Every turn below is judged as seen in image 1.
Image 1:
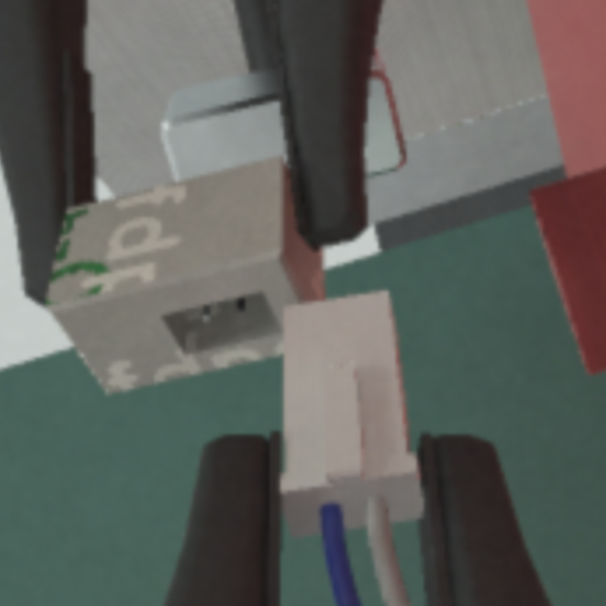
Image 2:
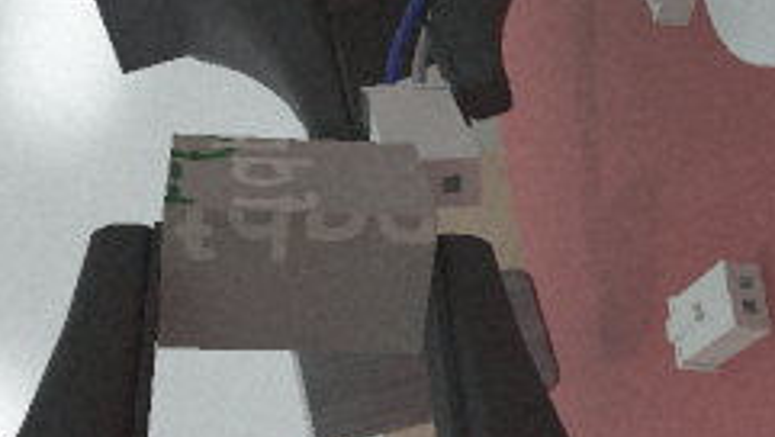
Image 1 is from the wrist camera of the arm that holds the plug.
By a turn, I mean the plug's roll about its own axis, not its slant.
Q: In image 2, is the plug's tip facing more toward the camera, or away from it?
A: toward

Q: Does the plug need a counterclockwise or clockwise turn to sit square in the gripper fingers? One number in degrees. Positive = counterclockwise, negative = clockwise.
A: -13.5
